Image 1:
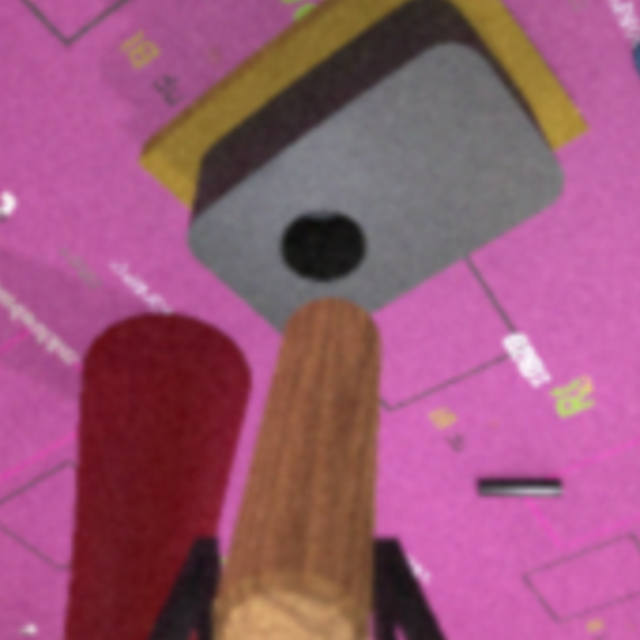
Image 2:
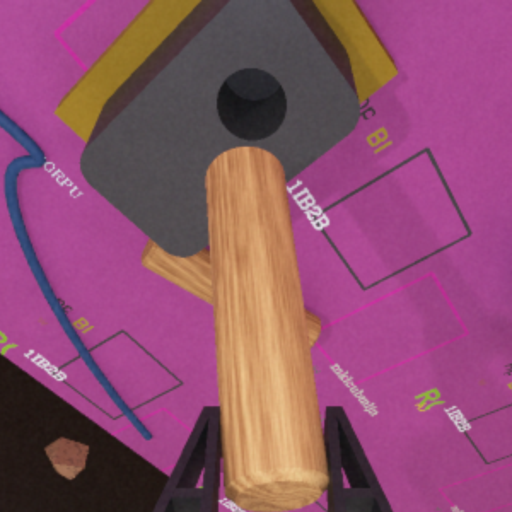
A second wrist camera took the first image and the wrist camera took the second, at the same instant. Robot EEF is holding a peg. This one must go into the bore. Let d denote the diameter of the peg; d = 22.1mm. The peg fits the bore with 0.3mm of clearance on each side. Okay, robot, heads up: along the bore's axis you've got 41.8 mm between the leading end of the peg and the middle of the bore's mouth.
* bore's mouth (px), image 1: (323, 246)
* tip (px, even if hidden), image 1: (332, 339)
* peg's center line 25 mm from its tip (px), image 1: (324, 392)
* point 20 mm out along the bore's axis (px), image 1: (325, 291)
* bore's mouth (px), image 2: (251, 105)
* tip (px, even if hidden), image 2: (244, 175)
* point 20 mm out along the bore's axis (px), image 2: (250, 133)
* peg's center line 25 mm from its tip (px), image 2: (251, 241)
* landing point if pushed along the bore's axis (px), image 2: (248, 112)
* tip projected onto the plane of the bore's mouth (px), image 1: (327, 239)
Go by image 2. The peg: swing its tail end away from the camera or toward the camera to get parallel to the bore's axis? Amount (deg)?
toward, 13 degrees
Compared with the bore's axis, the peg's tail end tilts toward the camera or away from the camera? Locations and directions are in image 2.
away
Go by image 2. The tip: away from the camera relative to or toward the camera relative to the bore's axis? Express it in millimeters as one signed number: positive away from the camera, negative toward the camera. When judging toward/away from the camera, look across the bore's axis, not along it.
2.3
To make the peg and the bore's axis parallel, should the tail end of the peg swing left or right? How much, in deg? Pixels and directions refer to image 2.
left, 7 degrees
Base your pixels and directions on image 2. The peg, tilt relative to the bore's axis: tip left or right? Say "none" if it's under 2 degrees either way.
left
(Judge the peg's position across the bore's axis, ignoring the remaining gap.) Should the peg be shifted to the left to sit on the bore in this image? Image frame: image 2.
No
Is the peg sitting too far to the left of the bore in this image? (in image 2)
Yes
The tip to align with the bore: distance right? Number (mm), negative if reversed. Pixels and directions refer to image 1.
-1.2
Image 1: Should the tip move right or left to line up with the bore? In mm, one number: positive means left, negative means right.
1.2
